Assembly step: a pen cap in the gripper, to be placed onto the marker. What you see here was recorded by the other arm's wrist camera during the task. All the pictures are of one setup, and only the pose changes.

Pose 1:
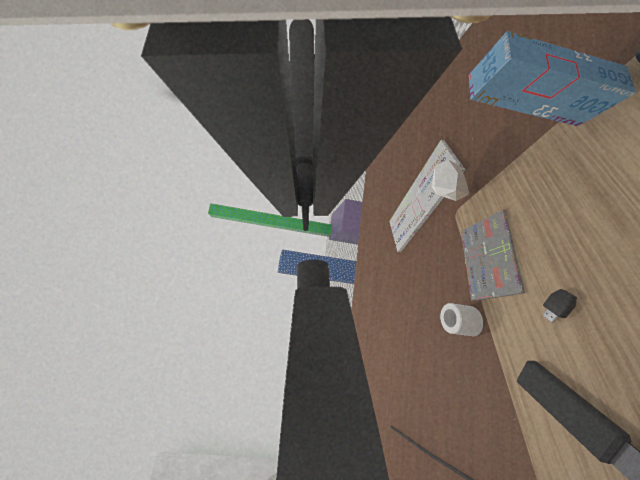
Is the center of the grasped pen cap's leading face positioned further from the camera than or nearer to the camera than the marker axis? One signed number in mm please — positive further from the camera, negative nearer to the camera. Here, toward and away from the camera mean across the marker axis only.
1.4
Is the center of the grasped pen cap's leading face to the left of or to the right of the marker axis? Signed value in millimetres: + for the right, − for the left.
2.0
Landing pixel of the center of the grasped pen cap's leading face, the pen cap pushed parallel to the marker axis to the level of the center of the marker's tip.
(311,231)

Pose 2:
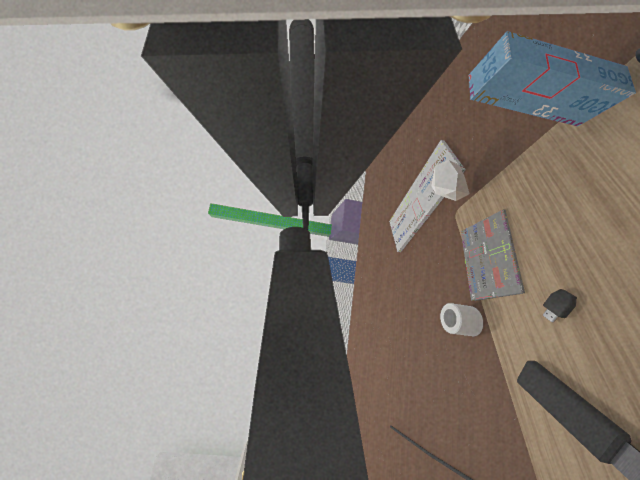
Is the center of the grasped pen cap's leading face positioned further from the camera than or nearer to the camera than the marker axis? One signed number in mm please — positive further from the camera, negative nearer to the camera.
-0.2
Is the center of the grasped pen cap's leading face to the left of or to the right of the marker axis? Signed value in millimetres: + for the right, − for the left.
-3.9
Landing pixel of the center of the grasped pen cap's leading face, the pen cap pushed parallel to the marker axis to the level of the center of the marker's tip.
(294,229)

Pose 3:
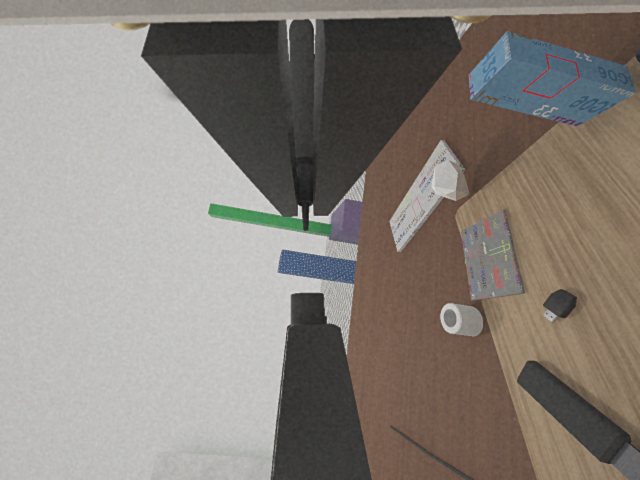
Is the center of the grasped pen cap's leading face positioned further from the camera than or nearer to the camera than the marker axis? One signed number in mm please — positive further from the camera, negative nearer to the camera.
0.0
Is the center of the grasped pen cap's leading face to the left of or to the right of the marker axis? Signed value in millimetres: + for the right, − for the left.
0.0
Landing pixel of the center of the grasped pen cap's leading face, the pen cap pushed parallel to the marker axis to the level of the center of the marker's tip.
(305,230)

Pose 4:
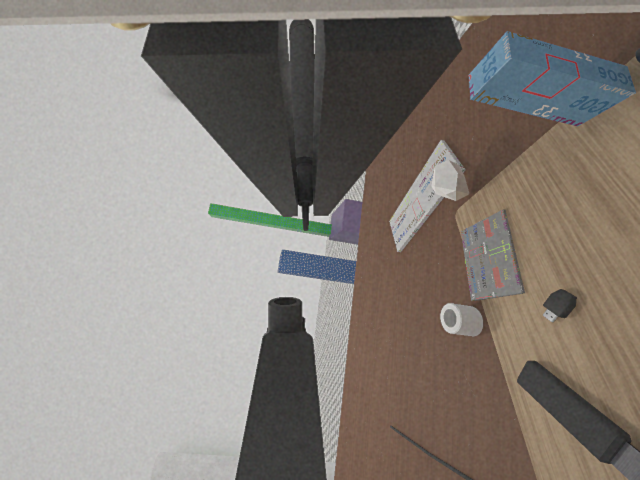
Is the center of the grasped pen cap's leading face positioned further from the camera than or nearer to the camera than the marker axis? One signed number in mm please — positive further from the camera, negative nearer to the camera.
-0.4
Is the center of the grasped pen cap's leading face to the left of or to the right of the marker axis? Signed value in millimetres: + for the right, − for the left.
-7.2
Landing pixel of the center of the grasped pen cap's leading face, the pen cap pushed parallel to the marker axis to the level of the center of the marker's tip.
(285,229)

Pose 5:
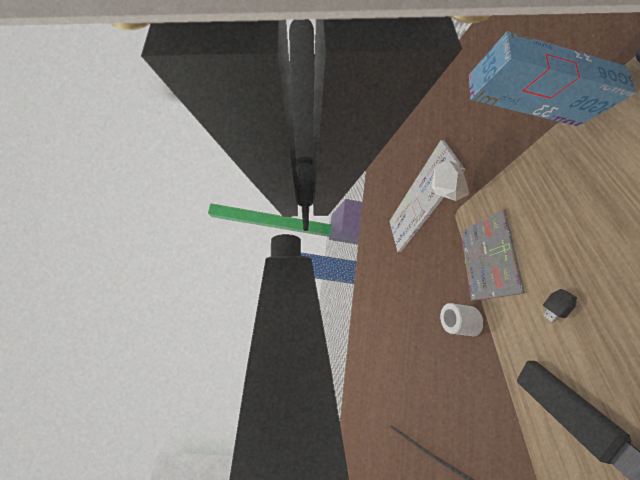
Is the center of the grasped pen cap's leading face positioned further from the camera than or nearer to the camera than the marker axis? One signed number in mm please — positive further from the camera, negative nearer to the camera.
3.9
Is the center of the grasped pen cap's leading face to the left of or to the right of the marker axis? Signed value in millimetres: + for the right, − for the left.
-7.3
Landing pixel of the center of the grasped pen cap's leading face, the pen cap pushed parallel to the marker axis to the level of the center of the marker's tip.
(285,233)

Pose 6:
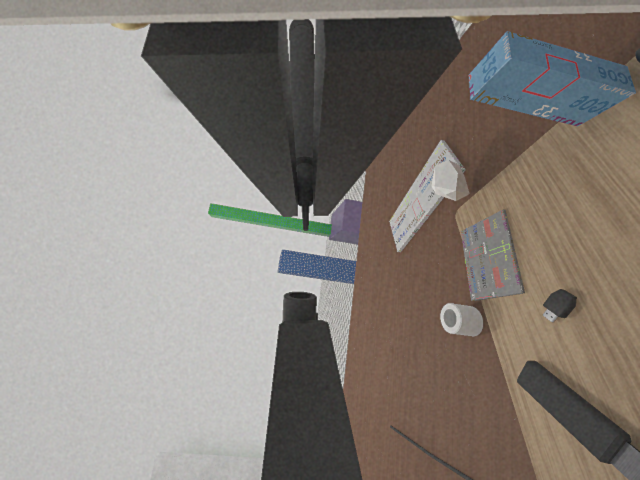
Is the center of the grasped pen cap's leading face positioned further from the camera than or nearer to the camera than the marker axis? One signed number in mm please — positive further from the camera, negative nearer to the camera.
-0.2
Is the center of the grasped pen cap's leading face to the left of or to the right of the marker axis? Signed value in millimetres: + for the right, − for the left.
-2.3
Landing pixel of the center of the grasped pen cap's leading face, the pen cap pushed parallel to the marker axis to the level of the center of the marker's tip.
(299,229)

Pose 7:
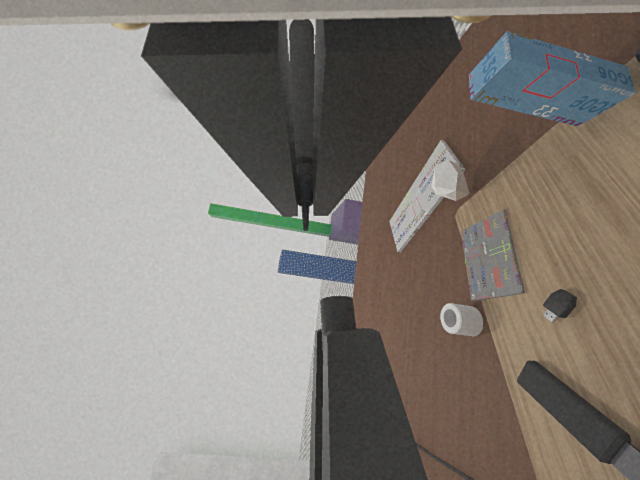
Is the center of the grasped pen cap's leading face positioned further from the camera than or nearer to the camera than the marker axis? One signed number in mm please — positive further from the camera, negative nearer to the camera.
3.3
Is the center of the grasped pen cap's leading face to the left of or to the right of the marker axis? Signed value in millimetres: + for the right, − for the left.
9.6
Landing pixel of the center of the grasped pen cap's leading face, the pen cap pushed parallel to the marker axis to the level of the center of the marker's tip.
(332,231)
